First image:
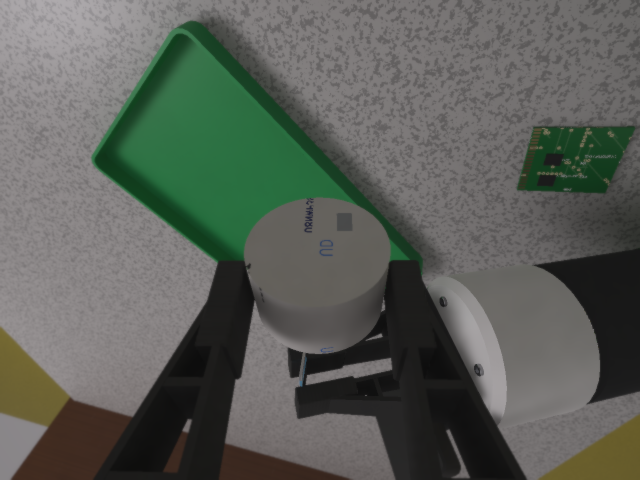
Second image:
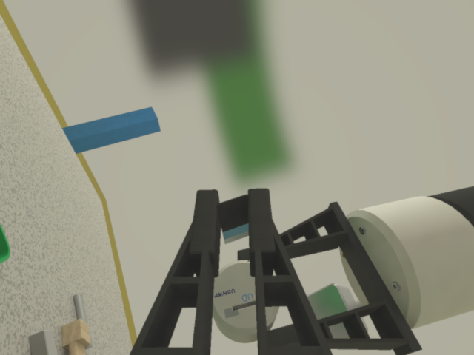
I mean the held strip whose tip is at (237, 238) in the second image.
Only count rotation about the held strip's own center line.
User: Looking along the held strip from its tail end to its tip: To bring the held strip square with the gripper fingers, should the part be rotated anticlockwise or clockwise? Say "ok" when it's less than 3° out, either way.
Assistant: Clockwise
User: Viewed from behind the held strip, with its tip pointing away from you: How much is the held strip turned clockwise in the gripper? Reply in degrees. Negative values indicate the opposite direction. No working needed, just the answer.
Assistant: -20
